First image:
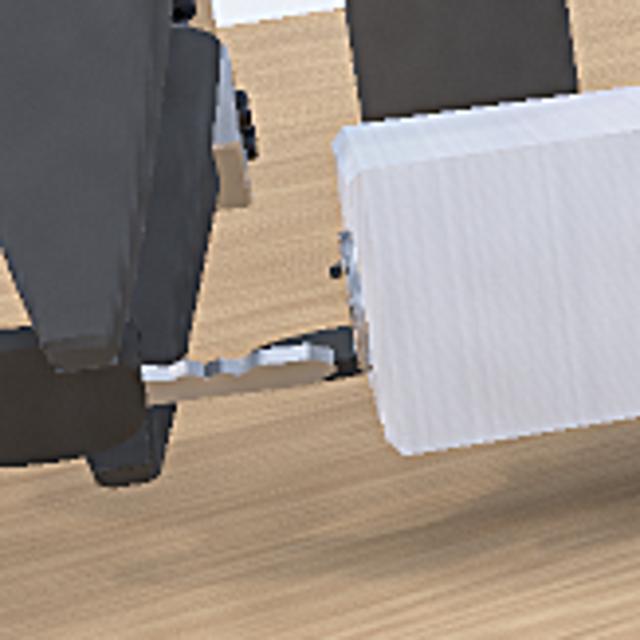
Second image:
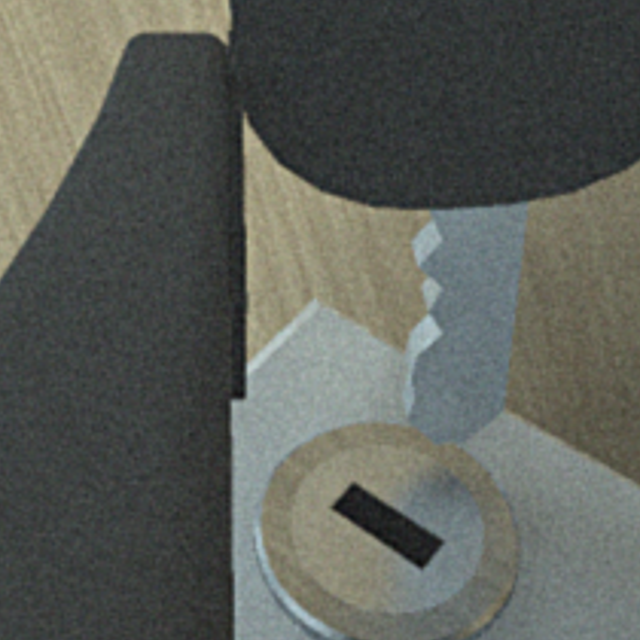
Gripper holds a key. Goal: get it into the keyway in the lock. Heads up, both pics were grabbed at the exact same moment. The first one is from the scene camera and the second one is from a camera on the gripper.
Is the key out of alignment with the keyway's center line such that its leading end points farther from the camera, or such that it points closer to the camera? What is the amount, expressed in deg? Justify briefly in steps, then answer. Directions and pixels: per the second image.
If it were straight, the key would be seen about 39° from end-on
It's seen about 37° from end-on
Its rear end leans 39 - 37 = 2° closer to the camera, so its leading end points farther from the camera
Final answer: Farther, 2 degrees

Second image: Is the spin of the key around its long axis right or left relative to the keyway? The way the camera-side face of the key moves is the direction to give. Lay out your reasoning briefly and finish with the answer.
Across its leading end, its midline runs from (432, 431) to (462, 429)
Matched to the keyway, that would run from (434, 422) to (460, 438)
So it's rolled about 43° right
Final answer: Right

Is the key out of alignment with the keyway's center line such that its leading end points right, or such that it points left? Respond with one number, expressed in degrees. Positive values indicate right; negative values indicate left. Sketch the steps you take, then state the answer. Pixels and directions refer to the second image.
Leading end at (447, 430)
30 mm back along its center line: (475, 95)
If it were straight, that would be at (485, 85)
The difference has a component of 9.4 px left
At about 18.07 px/mm, that's 9.4 / 18.07 = 0.5 mm
Its rear end leans asin(0.5 / 30) = 1° that way, so its leading end points right
Final answer: 1

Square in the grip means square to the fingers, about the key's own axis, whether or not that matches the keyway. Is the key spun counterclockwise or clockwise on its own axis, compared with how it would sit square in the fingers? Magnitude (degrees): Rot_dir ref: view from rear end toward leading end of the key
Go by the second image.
Counterclockwise, 3 degrees

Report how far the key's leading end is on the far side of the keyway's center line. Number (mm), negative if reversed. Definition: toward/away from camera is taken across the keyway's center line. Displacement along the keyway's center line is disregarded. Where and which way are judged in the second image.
6.1

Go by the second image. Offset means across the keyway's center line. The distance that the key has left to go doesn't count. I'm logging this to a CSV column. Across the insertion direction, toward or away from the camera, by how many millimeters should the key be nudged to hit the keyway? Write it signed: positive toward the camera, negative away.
6.1

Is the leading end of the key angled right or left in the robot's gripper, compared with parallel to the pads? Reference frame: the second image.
Right

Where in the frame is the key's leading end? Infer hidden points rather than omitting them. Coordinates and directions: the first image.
(334, 360)

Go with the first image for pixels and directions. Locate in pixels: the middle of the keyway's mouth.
(349, 302)

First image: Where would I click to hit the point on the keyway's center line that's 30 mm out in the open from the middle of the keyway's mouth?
(100, 340)

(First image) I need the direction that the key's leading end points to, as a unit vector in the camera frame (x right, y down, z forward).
[0.97, -0.12, 0.22]

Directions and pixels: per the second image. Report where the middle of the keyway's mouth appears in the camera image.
(386, 525)

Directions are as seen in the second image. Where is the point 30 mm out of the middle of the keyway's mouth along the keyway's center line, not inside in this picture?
(412, 189)

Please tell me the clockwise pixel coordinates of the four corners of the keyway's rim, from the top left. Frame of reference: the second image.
(353, 481), (445, 542), (422, 571), (329, 508)

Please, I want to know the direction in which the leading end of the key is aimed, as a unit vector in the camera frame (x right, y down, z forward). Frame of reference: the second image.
[0.05, 0.81, 0.59]

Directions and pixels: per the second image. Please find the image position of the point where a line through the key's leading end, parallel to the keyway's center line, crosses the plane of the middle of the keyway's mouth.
(444, 457)

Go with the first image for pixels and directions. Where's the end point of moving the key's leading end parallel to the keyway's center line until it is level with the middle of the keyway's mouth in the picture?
(357, 357)
